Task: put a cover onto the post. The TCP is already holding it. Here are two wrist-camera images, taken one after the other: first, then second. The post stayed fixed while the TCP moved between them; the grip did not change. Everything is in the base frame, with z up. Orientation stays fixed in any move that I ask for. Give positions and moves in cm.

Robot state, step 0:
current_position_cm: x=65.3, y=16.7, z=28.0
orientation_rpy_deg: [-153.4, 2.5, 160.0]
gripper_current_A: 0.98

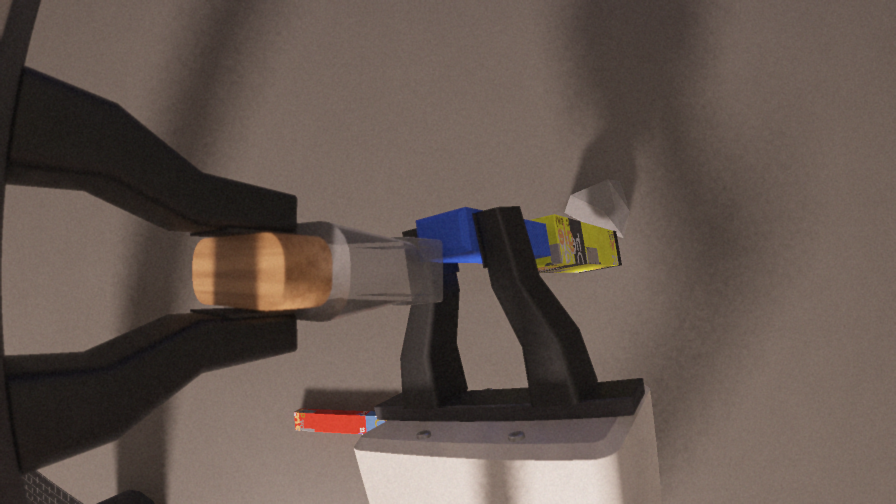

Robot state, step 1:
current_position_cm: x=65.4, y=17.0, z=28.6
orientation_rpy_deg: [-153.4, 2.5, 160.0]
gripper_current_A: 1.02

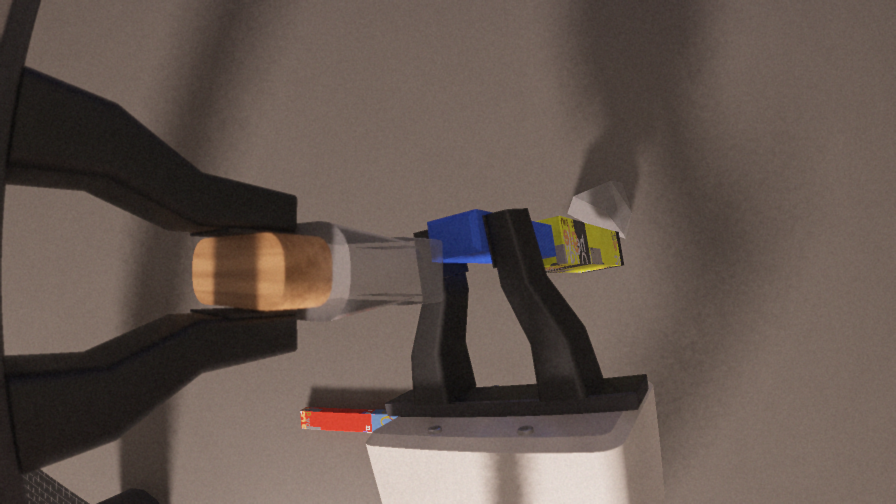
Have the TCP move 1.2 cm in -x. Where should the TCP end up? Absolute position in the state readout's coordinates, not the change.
x=64.2, y=17.0, z=28.6
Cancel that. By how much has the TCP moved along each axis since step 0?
x=0.1, y=0.3, z=0.6
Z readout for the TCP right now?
28.6 cm
